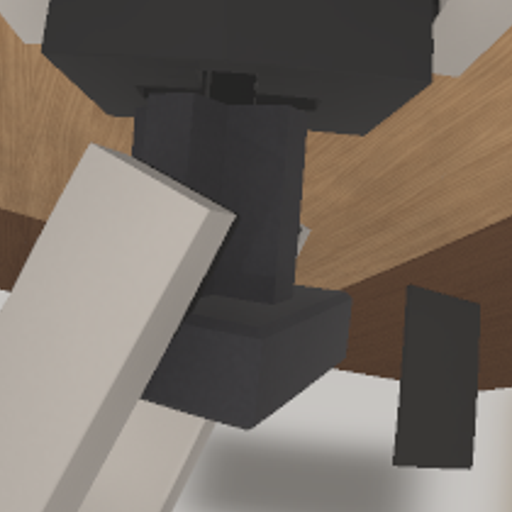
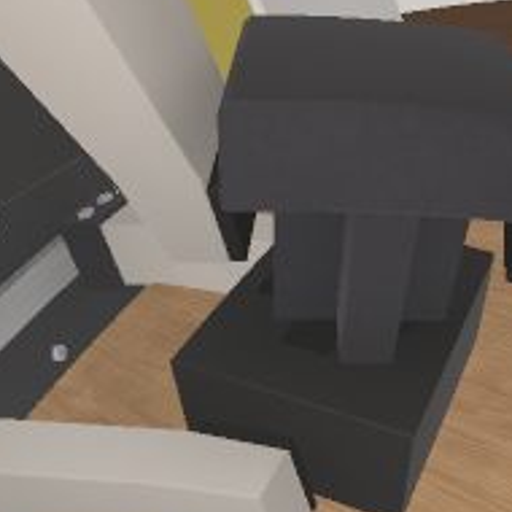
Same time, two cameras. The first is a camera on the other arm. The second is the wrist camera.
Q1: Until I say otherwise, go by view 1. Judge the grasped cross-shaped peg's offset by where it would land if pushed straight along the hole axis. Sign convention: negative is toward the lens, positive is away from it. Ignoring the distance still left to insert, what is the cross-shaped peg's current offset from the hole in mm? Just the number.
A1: 4

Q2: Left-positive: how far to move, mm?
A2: -1 mm

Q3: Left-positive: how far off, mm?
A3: 1 mm

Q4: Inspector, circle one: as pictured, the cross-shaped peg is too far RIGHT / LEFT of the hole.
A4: Left

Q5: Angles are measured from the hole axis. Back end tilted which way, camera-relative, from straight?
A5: Away from the camera.

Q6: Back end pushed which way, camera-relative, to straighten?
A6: Toward the camera.

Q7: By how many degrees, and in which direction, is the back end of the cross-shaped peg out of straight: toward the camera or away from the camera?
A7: 3.8°, away from the camera
